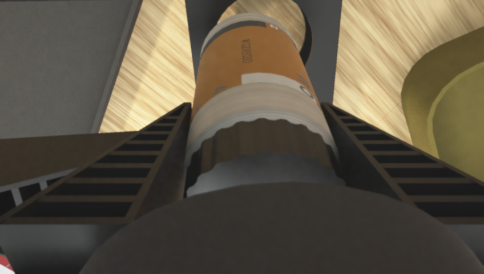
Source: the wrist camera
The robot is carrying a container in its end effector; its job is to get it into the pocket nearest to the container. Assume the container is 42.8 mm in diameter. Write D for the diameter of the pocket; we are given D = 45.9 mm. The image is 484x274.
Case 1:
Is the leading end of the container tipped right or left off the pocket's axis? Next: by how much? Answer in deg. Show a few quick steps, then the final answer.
Leading end at (248, 59)
50 mm back along its center line: (255, 124)
If it were straight, that would be at (252, 108)
The difference has a component of 1.3 px right
At about 3.07 px/mm, that's 1.3 / 3.07 = 0.4 mm
Its rear end leans asin(0.4 / 50) = 0° that way
Answer: 0°

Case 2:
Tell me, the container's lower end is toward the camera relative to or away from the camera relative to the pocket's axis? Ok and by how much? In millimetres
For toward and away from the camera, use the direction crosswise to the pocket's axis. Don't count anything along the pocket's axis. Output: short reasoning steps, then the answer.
Leading end at (248, 59), pocket at (262, 45)
Gap along the axis ≈ 5.9 mm
Pushed straight in, it lands at (248, 55)
Its miss has a component of 6.9 px away from the camera
Scale that way ≈ 2.12 px/mm
Offset = 6.9 / 2.12 = 3.3 mm
Answer: away, 3.3 mm

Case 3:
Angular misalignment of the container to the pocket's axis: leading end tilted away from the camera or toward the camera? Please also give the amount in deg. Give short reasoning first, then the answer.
If it were straight, the container would be seen about 18° from end-on
It's seen about 25° from end-on
Its rear end leans 25 - 18 = 7° away from the camera, so its leading end points toward the camera
Answer: toward, 7°

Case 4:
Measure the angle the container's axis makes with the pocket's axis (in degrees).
7°
